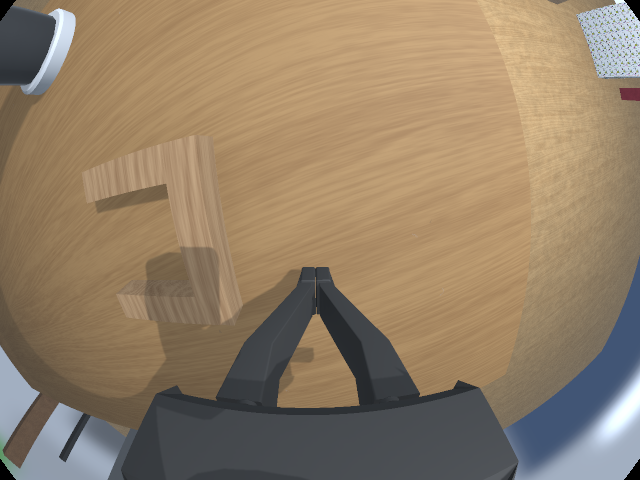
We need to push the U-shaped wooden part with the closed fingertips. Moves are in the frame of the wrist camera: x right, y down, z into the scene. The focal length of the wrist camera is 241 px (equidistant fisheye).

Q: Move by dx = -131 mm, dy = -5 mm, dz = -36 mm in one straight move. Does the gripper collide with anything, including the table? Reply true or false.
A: false

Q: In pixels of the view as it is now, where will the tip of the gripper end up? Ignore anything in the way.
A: [99, 273]

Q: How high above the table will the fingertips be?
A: 45 mm

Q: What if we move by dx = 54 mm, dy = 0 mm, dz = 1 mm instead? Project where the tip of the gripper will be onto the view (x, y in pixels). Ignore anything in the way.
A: [405, 281]

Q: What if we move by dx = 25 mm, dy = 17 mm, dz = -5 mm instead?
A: [359, 313]
